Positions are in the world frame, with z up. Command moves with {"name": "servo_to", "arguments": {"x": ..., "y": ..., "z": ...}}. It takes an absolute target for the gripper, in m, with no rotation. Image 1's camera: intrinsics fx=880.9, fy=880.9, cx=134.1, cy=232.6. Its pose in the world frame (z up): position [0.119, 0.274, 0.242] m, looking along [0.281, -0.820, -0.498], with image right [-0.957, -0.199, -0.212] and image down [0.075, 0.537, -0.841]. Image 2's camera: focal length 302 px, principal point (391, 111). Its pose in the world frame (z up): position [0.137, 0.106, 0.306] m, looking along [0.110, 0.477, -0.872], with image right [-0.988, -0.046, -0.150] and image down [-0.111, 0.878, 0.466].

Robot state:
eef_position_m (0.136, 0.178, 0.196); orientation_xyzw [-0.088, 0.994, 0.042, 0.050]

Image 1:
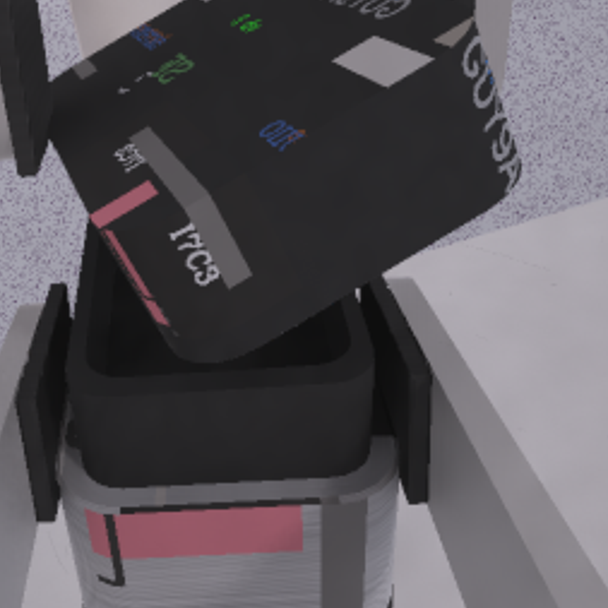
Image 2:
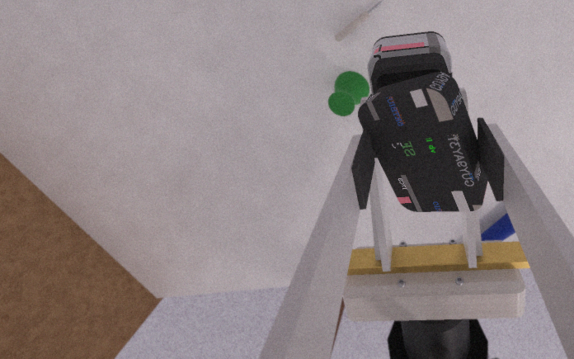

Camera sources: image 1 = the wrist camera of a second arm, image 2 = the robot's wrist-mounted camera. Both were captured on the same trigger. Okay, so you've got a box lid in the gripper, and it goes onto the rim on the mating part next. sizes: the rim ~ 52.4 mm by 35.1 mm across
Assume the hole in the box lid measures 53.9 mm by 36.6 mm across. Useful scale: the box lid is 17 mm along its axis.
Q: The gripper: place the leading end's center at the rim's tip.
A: {"name": "servo_to", "arguments": {"x": 0.145, "y": 0.176, "z": 0.184}}
